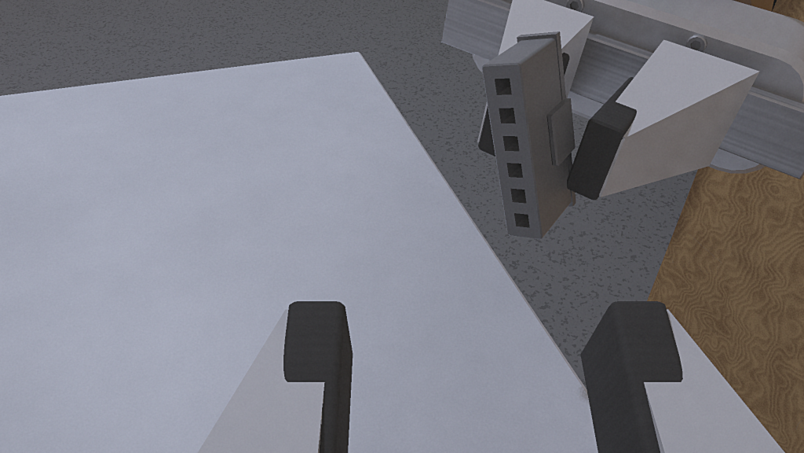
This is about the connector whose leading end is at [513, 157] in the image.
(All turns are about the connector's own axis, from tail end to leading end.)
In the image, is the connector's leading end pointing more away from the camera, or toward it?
Toward

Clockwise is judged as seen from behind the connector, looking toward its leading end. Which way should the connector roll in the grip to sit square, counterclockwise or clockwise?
Counterclockwise

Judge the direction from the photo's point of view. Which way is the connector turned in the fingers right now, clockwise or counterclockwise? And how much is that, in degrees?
Counterclockwise, 23°

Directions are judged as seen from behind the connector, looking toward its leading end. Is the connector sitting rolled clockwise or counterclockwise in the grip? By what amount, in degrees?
Clockwise, 23°
